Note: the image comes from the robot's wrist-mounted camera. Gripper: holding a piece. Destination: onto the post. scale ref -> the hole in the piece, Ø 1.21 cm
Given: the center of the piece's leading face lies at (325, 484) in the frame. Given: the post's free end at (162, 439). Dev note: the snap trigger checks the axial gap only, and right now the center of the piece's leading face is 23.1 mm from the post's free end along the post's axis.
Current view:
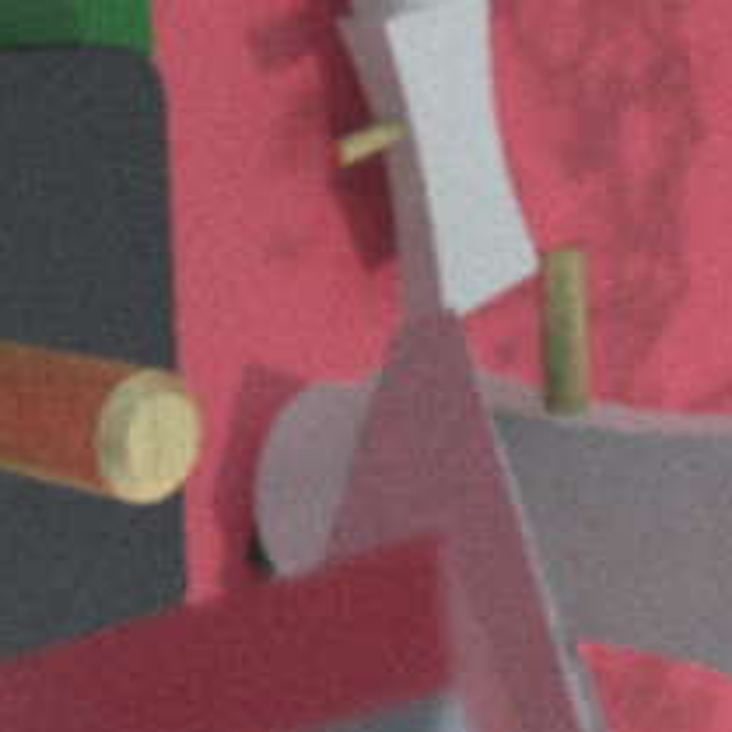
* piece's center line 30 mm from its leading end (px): (664, 532)
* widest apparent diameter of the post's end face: 91 px
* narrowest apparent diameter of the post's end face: 69 px
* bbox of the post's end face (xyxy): [126, 393, 197, 484]
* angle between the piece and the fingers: 52°
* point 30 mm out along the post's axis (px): (425, 496)
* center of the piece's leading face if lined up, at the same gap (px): (359, 481)
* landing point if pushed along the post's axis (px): (128, 440)
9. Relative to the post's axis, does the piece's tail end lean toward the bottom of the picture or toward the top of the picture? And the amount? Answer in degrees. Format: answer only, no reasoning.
up, 3°
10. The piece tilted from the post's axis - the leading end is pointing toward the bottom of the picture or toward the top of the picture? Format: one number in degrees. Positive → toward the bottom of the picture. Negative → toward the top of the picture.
3
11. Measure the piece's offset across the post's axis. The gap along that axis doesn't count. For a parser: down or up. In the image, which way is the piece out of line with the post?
down
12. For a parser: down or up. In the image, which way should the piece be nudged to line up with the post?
up
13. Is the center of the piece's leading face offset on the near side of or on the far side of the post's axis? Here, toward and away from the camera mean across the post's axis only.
near side
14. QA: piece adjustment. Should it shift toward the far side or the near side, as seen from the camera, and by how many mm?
Far side, 4 mm
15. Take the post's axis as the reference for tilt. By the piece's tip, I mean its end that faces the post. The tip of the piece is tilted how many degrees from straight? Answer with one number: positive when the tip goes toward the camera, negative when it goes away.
+3°
